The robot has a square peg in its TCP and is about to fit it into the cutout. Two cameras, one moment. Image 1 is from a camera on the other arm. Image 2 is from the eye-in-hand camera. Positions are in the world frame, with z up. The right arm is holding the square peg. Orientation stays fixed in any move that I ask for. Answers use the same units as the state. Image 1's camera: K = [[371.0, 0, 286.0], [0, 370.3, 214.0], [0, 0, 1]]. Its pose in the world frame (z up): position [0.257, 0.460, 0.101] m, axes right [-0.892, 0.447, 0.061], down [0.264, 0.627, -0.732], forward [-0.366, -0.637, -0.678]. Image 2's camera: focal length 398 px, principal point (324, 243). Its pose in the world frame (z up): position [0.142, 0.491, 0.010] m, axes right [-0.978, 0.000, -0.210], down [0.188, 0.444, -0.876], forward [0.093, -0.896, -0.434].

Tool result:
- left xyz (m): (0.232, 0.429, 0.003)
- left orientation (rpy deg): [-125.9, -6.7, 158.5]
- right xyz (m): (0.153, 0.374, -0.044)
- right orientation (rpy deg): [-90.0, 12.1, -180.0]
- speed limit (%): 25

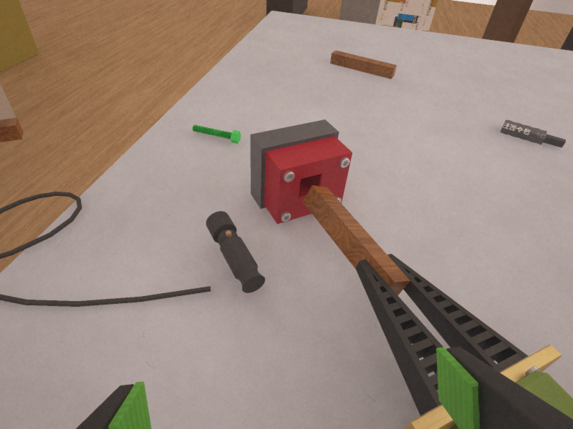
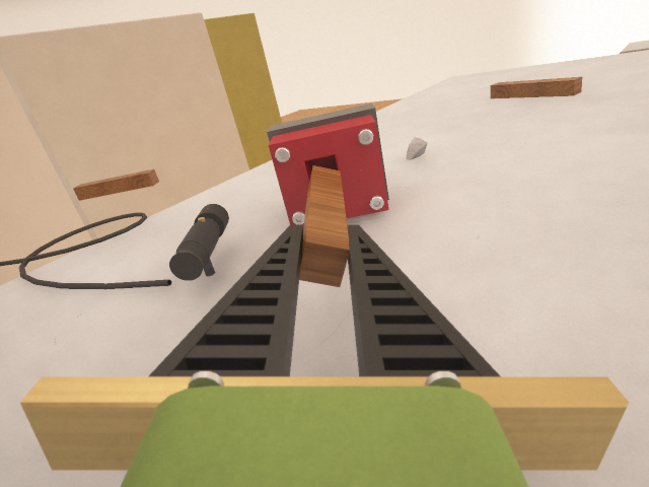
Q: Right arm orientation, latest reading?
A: [-90.0, 12.1, -180.0]
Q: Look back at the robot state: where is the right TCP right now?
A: (0.153, 0.374, -0.044)
